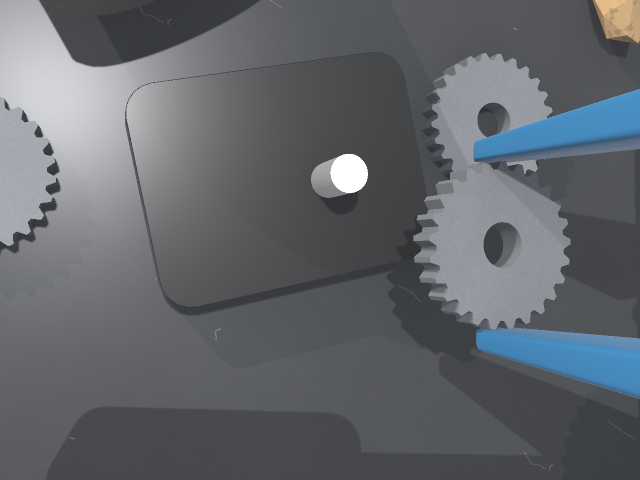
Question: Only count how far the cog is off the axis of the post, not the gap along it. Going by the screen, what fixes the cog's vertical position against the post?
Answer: Bring it higher
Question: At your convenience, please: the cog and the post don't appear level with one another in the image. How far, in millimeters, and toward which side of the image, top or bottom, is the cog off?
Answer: Toward the bottom, 21 mm
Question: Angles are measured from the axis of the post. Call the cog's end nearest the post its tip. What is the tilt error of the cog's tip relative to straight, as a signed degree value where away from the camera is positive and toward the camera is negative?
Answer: -6°
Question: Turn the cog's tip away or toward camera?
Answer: away
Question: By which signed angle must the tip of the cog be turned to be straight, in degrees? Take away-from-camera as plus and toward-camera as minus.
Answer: +6°
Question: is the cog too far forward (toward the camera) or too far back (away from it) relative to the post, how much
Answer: too far back, 29 mm
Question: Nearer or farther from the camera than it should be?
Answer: farther
